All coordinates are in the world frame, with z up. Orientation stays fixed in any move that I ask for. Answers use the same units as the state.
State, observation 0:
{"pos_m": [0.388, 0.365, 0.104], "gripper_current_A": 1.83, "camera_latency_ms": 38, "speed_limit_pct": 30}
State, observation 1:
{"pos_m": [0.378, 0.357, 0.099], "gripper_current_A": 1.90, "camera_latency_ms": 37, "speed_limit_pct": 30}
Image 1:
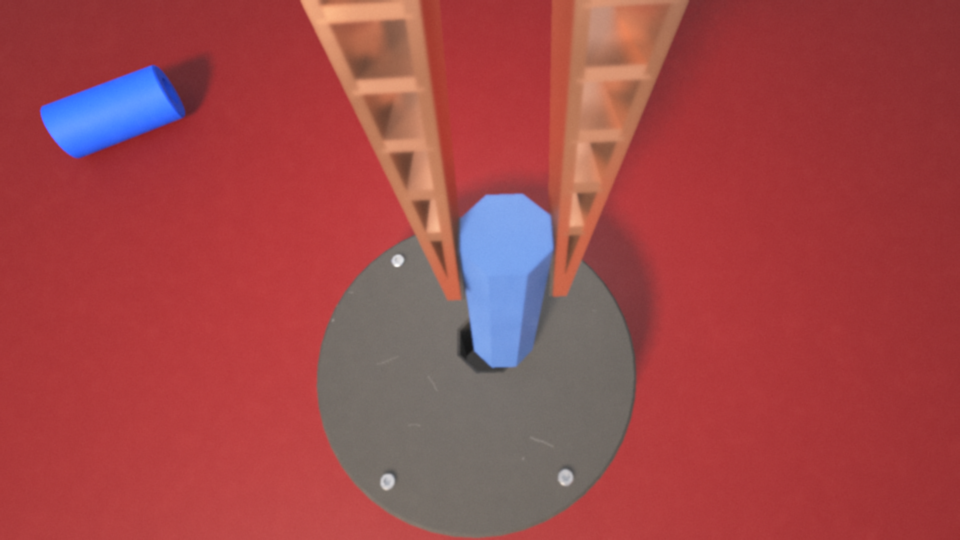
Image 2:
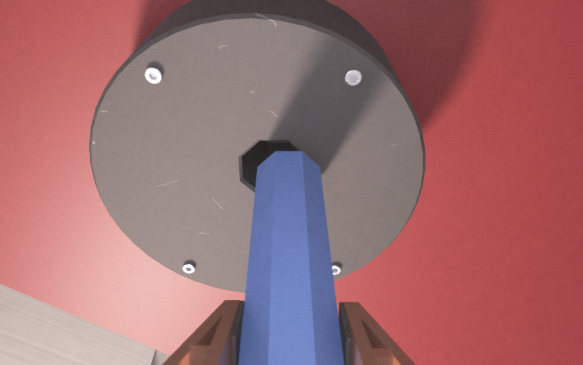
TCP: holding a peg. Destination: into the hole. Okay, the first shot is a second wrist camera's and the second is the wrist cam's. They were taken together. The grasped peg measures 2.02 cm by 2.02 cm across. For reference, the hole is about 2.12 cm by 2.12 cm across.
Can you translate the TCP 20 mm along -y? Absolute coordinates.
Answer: [0.378, 0.337, 0.099]
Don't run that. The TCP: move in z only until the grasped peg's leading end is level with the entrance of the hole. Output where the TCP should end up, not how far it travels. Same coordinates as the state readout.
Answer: [0.378, 0.357, 0.095]
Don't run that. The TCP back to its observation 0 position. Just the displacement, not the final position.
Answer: [0.010, 0.008, 0.005]
